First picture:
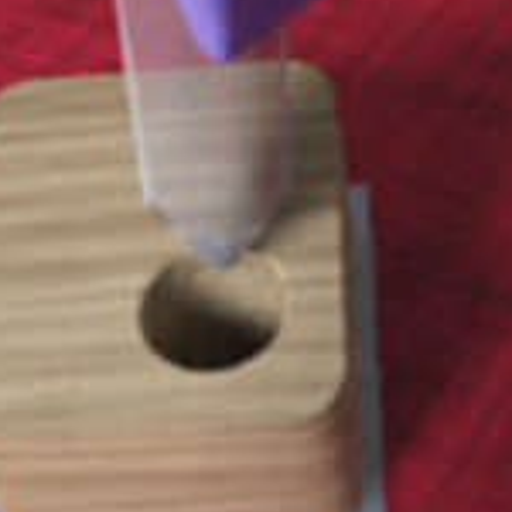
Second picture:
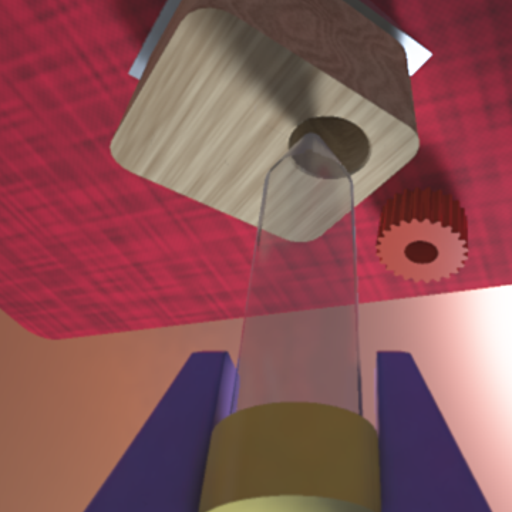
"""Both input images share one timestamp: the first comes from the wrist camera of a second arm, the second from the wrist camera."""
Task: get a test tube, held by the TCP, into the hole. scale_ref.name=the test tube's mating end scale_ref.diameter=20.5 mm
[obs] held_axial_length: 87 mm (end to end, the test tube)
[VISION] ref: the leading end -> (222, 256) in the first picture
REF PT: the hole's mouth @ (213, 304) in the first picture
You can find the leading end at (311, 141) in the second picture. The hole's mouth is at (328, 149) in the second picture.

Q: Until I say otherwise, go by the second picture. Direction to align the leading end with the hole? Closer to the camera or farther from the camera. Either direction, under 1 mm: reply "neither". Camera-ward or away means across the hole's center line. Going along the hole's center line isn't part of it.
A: farther

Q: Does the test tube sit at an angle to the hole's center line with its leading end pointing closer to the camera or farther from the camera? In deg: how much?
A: 6 degrees farther

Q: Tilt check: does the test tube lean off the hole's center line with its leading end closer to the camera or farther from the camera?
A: farther

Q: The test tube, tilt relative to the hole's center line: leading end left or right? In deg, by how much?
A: 1 degree left

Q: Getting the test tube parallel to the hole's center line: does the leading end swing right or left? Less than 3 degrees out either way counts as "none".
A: none

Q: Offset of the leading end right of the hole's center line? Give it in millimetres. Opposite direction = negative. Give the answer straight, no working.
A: -4.6

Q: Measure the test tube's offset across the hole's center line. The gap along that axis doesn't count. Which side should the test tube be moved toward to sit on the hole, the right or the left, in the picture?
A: right
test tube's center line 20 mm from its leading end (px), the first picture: (215, 170)
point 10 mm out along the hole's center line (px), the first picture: (203, 267)
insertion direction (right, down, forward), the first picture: [0.11, 0.63, 0.77]
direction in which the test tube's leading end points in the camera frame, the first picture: [0.02, 0.67, 0.75]
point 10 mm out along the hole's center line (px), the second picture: (327, 176)
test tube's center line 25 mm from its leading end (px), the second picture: (307, 208)
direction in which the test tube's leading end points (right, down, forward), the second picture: [-0.03, -0.68, 0.74]
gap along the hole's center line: 2.7 mm
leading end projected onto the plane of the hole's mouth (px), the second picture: (311, 134)
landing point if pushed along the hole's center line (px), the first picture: (225, 266)
